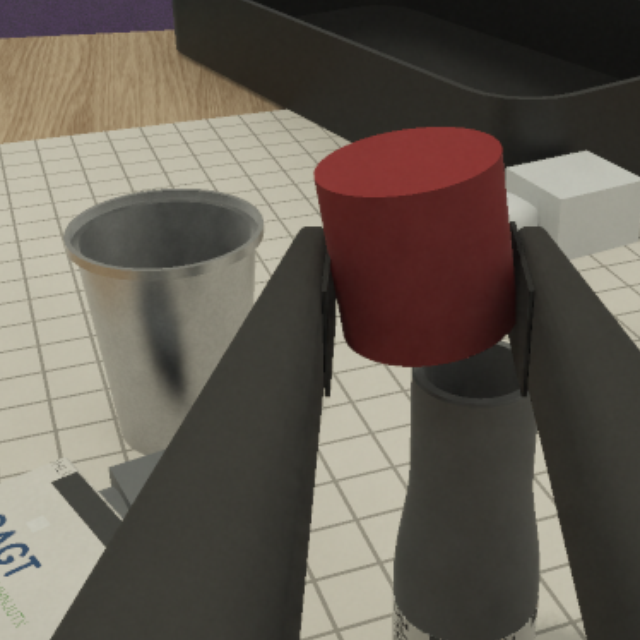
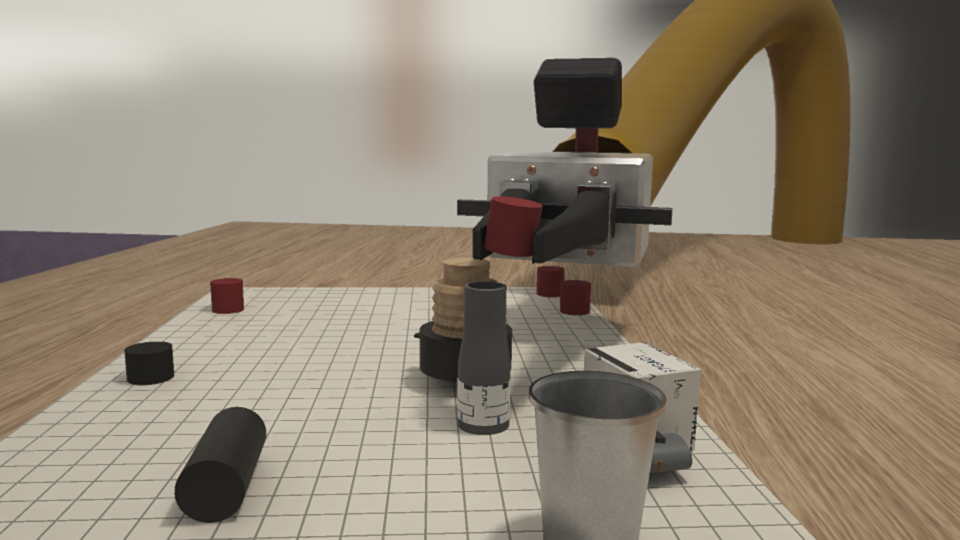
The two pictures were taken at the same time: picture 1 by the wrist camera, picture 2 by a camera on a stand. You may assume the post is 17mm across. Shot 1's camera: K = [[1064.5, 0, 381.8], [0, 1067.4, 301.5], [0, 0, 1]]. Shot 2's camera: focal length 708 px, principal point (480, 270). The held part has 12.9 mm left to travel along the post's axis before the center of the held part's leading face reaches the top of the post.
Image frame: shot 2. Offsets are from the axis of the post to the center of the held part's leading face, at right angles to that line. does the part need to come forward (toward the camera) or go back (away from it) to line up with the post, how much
forward, 8.1 mm

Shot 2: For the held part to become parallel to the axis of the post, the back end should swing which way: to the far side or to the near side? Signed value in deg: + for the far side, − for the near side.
+4

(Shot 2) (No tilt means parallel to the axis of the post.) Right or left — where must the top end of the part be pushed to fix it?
It must be pushed to the left.

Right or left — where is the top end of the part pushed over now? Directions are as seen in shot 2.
It is pushed over to the right.

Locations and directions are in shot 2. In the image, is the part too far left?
No

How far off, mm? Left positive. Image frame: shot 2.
-9.2 mm

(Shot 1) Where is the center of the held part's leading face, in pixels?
(430, 321)

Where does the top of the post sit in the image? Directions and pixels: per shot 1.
(476, 368)

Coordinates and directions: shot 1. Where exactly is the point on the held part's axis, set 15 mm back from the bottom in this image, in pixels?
(413, 202)

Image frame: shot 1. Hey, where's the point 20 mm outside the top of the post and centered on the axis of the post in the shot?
(483, 228)

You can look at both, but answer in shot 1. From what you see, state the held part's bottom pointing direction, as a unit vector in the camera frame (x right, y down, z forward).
[0.15, 0.88, 0.45]

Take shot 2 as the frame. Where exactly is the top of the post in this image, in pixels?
(485, 285)

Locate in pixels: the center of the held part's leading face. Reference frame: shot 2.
(509, 250)

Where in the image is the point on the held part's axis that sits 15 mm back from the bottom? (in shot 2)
(514, 214)

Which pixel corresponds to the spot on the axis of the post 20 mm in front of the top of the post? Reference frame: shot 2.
(486, 235)

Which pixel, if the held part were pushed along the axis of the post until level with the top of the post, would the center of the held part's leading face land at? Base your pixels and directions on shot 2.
(508, 281)

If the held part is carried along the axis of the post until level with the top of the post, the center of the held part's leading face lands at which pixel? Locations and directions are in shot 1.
(428, 413)
